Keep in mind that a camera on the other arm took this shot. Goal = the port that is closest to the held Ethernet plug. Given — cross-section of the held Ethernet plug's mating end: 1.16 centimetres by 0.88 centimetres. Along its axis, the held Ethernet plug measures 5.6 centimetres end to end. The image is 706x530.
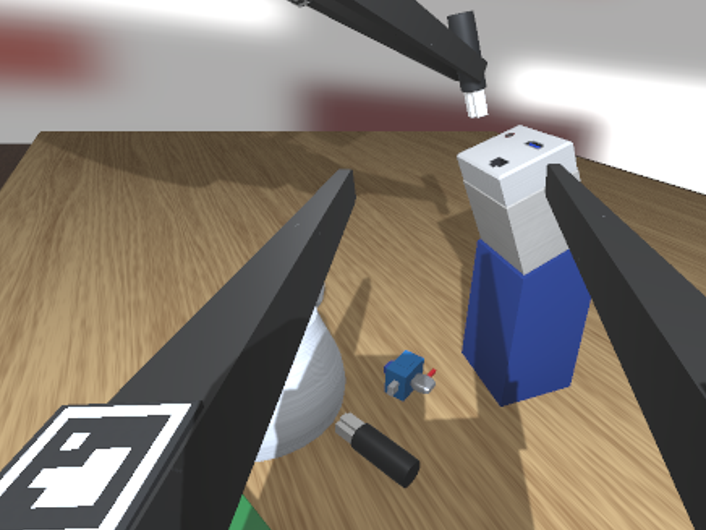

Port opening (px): (499, 162)
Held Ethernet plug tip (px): (478, 114)
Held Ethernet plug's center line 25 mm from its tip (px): (470, 71)
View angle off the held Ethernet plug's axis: 75.7 deg
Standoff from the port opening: 29.7 mm
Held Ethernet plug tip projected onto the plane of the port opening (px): (490, 159)
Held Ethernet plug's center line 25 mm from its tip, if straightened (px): (467, 73)
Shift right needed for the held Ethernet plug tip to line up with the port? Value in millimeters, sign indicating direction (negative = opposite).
4.7
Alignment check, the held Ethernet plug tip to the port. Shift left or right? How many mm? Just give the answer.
4.7 mm right
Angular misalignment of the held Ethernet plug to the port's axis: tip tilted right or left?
Left
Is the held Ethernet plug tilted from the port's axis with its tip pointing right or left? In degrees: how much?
4.5 deg left
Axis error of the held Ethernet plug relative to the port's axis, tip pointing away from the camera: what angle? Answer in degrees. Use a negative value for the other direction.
-3.8
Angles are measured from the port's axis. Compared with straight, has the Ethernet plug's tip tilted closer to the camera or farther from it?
Closer to the camera.
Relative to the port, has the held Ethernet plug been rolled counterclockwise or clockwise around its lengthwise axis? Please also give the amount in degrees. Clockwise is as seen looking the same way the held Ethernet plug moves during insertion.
Unclear from this view: probably between 10.0 deg clockwise and 28.0 deg counterclockwise. A closer look or another angle would help.
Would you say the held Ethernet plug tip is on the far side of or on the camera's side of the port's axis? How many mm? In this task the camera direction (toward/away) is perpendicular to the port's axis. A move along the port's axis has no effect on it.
Can't tell exactly from this view: somewhere between 1.0 mm to the far side and 11.0 mm to the far side. A closer look or another angle would help.
